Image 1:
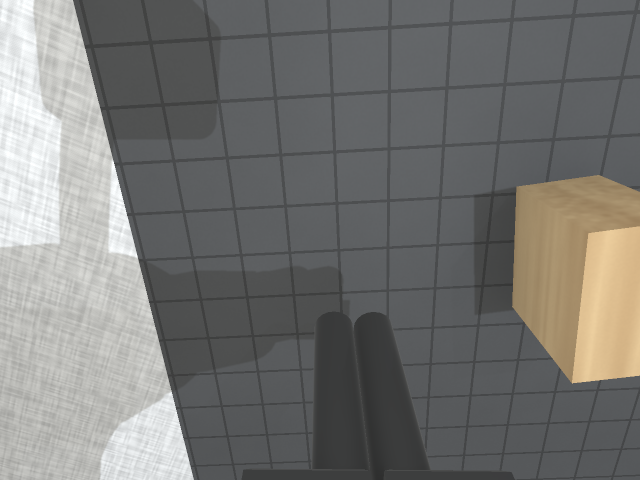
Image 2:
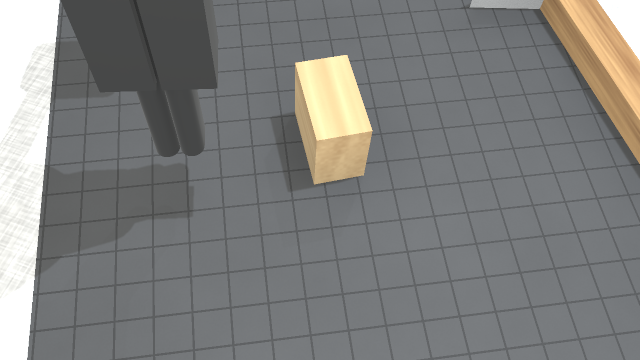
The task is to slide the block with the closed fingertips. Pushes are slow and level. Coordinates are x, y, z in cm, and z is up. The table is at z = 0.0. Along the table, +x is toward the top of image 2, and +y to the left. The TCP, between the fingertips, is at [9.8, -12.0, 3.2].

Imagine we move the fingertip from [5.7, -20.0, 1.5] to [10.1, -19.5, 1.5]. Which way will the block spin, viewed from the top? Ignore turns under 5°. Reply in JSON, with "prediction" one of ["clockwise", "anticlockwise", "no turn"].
{"prediction": "no turn"}
